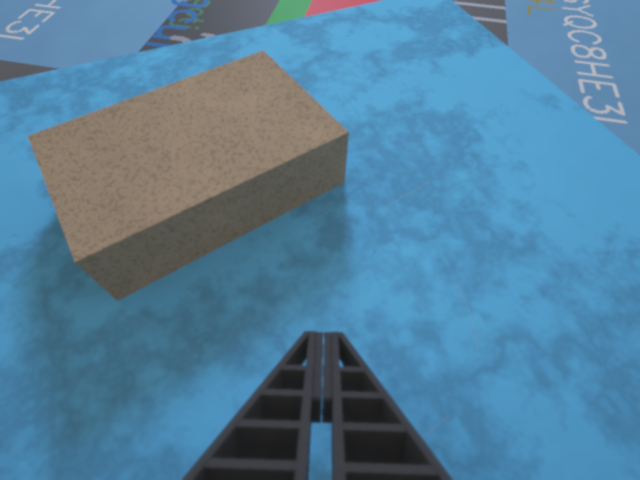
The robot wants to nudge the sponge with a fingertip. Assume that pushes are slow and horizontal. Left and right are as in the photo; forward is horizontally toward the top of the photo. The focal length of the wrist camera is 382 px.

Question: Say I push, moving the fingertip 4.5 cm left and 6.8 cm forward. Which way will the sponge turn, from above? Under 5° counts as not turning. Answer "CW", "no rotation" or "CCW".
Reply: no rotation

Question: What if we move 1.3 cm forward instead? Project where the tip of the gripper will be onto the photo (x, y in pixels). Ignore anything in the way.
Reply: (323, 300)
